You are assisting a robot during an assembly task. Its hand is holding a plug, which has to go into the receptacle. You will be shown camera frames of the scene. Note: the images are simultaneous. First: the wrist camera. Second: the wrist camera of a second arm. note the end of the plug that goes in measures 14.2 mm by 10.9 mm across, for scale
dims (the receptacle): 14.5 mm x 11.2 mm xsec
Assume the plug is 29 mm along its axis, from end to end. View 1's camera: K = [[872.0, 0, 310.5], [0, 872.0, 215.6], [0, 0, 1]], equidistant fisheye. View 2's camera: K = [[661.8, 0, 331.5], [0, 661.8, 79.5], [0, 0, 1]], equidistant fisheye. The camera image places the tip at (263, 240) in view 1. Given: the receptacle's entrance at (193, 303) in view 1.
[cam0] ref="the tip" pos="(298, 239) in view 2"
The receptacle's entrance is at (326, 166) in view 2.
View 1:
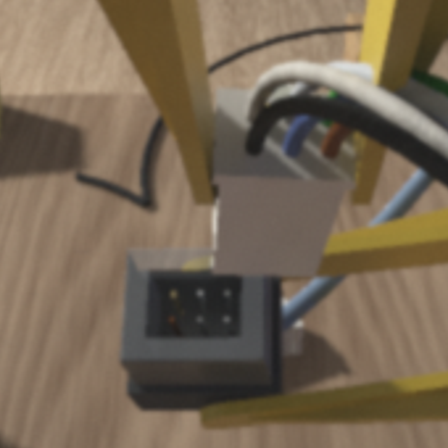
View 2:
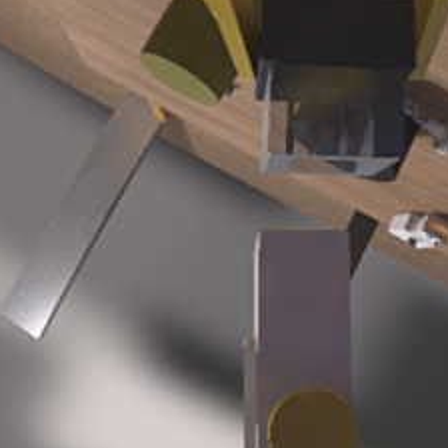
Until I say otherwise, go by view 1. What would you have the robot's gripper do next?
Tilt the plug's tail end 8 deg to the left and 2 deg further from the camera, pivoting on its tip. Move the plug 12 mm to the left and 2 mm nearer to the camera. Then push it straight in.
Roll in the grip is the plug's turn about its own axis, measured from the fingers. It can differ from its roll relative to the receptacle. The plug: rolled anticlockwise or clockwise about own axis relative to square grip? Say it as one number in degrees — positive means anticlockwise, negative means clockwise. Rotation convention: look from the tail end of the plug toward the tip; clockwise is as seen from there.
0
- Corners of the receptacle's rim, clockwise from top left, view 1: (148, 269), (242, 268), (241, 337), (144, 338)
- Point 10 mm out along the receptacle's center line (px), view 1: (184, 277)
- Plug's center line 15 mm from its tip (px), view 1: (273, 190)
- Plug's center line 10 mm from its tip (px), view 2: (298, 315)
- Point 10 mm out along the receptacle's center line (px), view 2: (325, 233)
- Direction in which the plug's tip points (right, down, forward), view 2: [-0.01, -0.92, 0.40]
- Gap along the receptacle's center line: 11 mm
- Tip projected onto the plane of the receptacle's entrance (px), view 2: (300, 154)
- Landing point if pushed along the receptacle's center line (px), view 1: (268, 271)
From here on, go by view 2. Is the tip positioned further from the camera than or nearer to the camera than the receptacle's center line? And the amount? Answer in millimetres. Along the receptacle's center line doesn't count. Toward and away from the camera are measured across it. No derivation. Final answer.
12 mm nearer
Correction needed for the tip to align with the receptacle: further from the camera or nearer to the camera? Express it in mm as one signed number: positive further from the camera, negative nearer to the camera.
12
